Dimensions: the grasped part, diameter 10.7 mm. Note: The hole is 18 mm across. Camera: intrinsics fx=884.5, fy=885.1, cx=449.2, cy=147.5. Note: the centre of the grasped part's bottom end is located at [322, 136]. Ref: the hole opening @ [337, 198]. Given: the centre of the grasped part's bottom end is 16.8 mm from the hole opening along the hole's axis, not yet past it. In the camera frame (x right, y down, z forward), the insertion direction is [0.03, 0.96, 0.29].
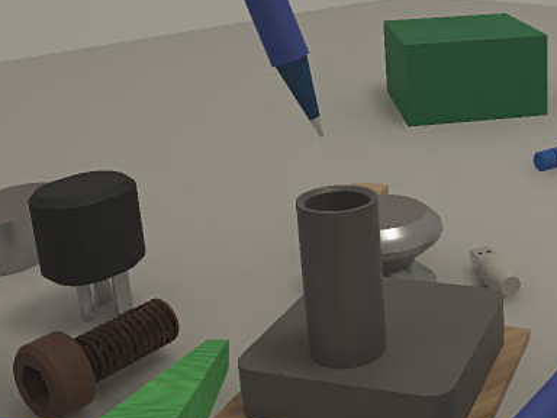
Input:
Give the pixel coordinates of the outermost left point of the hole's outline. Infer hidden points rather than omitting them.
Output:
[304, 201]
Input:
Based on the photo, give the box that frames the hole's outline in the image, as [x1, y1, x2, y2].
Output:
[304, 187, 369, 209]
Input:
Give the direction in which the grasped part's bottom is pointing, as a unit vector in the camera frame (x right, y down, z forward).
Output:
[0.34, 0.91, 0.25]
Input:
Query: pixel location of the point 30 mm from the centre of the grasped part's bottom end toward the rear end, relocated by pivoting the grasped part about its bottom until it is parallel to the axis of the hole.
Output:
[313, 27]
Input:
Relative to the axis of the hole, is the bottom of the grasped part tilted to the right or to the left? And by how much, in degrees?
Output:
Right, 17°
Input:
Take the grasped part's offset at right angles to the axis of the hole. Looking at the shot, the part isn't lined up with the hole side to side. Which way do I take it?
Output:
Right
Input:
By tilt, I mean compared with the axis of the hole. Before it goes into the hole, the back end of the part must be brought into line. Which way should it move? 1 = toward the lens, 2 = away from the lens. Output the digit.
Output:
1
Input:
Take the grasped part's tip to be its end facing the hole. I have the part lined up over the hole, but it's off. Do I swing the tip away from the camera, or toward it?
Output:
Away from the camera.
